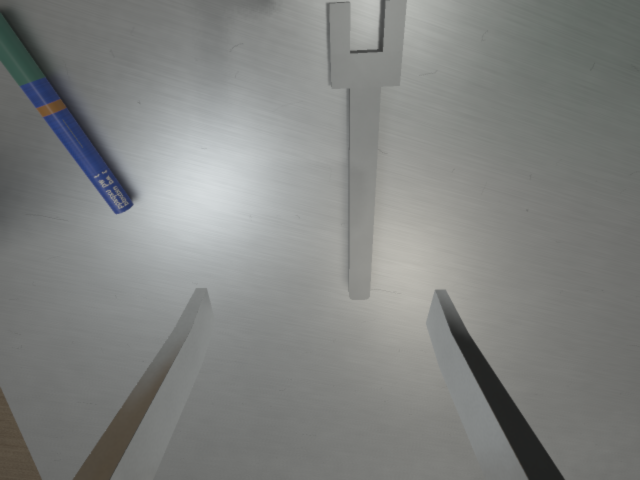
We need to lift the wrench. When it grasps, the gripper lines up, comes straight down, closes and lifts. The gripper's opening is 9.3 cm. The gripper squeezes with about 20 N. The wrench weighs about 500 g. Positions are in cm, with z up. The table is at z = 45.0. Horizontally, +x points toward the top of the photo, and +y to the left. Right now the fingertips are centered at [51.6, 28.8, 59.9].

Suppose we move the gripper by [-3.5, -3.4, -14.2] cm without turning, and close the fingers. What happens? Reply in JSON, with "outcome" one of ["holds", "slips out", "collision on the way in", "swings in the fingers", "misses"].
{"outcome": "holds"}

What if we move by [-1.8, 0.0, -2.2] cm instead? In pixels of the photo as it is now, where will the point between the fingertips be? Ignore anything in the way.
[320, 299]

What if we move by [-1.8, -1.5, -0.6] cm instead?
[352, 324]

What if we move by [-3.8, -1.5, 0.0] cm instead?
[351, 360]

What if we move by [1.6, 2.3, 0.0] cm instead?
[263, 277]
